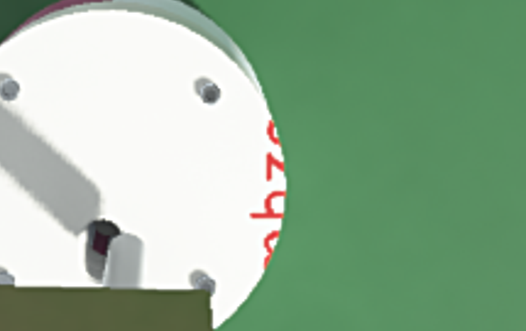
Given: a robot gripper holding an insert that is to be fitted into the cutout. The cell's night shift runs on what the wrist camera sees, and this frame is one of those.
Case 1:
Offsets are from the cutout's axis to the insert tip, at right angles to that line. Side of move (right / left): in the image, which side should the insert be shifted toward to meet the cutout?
Left
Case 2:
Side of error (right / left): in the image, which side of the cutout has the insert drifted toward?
Right
